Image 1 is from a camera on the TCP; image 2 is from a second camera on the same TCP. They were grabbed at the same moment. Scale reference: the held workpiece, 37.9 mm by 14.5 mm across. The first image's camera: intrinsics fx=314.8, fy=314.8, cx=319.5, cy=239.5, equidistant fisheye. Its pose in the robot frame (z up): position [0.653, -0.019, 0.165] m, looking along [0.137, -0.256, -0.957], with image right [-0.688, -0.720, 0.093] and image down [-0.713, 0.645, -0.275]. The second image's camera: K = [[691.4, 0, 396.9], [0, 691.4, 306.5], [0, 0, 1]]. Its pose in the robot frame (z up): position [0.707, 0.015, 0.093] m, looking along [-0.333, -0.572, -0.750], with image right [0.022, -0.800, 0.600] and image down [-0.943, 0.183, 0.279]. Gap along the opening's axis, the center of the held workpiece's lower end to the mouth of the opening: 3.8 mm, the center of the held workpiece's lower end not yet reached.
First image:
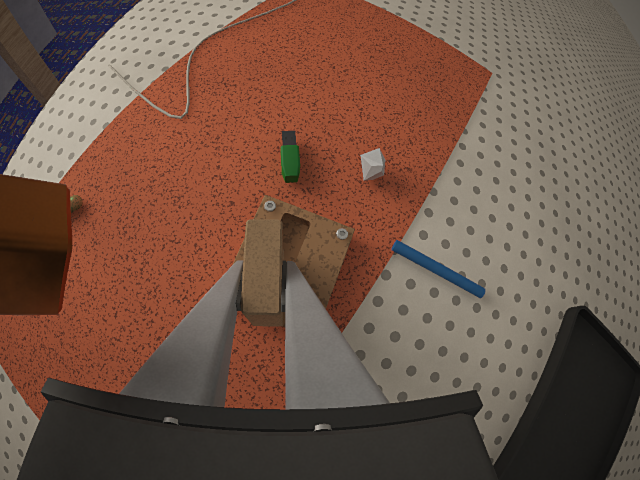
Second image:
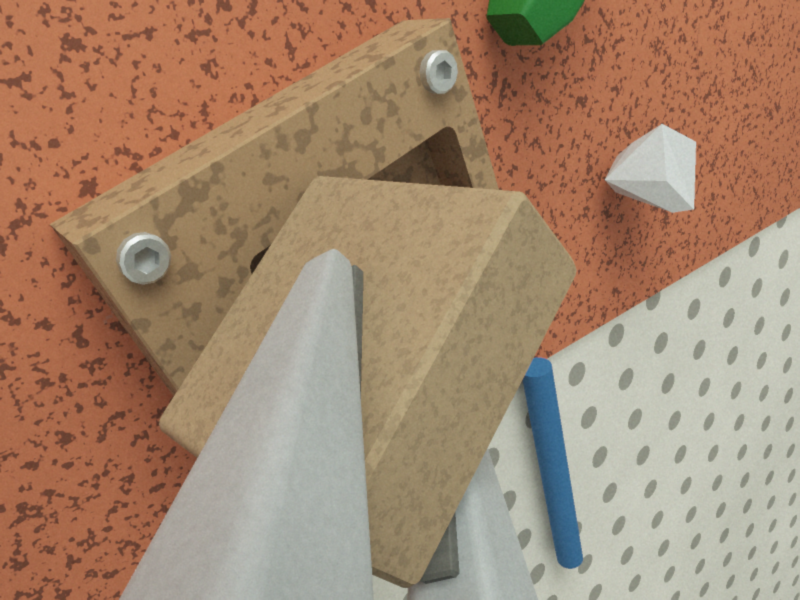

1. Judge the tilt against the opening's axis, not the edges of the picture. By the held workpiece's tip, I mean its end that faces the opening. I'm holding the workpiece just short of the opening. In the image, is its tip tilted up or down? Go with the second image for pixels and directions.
Down
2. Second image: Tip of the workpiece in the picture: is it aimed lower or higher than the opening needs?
lower
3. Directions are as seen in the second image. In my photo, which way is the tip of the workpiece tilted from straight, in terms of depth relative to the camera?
Toward the camera
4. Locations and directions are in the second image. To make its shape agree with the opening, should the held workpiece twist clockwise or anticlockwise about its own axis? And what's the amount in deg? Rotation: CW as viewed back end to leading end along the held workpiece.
21.5° clockwise
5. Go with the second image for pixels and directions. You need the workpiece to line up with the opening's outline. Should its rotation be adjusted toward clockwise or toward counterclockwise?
It should be adjusted toward clockwise.
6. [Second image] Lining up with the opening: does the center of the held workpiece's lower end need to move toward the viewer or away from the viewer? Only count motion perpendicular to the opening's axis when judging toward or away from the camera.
Away
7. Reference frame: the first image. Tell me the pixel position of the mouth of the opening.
(283, 250)
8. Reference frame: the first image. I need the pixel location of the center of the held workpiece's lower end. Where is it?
(267, 287)
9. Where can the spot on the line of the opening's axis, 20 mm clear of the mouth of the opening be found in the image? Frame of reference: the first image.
(282, 239)
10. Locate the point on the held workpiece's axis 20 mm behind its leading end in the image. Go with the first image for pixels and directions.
(264, 275)
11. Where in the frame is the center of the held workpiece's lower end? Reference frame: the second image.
(276, 320)
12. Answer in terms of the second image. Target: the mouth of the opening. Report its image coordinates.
(375, 231)
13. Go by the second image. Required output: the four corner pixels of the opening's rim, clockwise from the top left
(245, 262), (452, 121), (478, 207), (292, 348)
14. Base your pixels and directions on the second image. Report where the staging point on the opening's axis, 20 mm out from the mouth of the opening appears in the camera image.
(467, 263)
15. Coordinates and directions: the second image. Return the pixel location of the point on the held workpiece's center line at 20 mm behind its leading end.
(374, 356)
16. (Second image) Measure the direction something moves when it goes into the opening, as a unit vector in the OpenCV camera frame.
[-0.60, -0.28, 0.75]
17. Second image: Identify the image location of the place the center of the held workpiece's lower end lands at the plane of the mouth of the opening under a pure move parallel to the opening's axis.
(263, 312)
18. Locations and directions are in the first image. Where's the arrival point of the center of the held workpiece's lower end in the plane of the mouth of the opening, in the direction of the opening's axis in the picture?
(268, 288)
